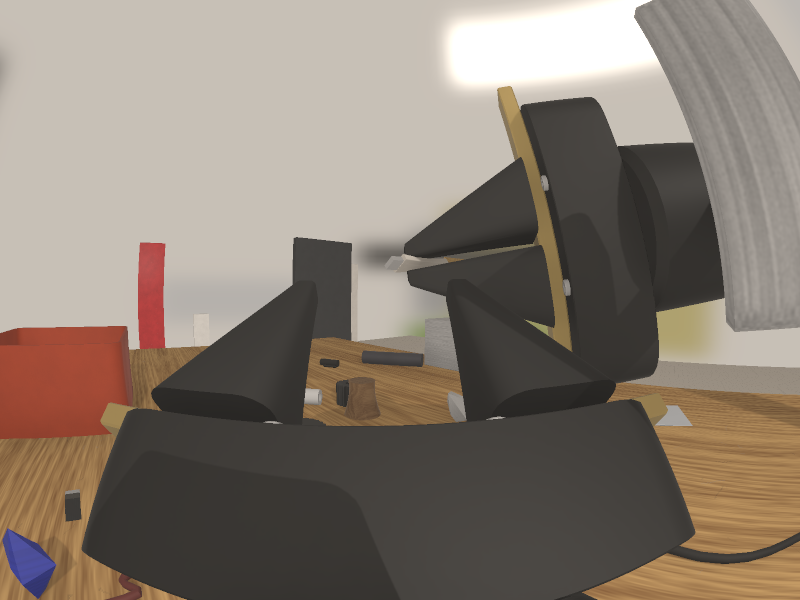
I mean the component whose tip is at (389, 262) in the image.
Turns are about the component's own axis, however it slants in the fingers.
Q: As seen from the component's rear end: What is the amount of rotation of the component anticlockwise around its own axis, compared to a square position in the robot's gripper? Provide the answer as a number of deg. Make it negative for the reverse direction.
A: -29
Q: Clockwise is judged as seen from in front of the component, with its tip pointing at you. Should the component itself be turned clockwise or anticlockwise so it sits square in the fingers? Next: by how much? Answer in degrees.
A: 29° clockwise
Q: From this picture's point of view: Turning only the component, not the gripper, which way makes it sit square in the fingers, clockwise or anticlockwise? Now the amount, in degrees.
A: 29° clockwise
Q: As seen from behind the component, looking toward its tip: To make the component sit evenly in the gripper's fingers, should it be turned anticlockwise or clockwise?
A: Anticlockwise
